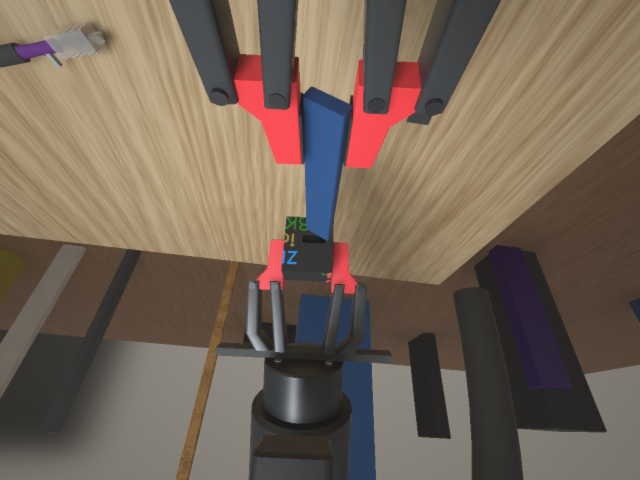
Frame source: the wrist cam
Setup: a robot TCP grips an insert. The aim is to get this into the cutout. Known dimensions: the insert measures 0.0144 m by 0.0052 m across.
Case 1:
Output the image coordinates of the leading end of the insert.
(318, 231)
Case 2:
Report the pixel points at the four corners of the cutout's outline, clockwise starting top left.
(302, 234), (325, 235), (325, 243), (302, 242)
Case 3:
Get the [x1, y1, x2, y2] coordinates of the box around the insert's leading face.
[305, 221, 332, 241]
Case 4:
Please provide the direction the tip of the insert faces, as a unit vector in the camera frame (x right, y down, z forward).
[-0.03, 0.40, 0.92]
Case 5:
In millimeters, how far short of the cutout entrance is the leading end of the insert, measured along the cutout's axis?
22.5 mm
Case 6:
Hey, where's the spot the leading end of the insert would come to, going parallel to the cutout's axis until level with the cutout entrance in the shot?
(318, 245)
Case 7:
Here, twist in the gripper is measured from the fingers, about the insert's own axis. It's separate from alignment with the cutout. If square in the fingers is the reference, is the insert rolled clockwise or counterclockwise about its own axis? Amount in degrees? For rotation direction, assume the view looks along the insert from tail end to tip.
Clockwise, 30 degrees
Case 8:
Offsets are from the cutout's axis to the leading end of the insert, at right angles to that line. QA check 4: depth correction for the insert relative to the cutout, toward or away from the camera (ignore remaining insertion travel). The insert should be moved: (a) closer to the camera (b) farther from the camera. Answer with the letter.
b
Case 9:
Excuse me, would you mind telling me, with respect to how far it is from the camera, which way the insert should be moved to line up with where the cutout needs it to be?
Farther from the camera
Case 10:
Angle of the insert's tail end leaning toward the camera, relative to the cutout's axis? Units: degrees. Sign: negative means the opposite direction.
-2
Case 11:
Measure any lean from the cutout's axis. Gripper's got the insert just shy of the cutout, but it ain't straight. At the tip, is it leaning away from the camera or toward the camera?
Toward
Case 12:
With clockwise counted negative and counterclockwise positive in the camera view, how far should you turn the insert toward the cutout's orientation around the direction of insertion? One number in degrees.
+30°
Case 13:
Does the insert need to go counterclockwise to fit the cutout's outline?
Yes
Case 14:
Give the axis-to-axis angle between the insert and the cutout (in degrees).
2 degrees
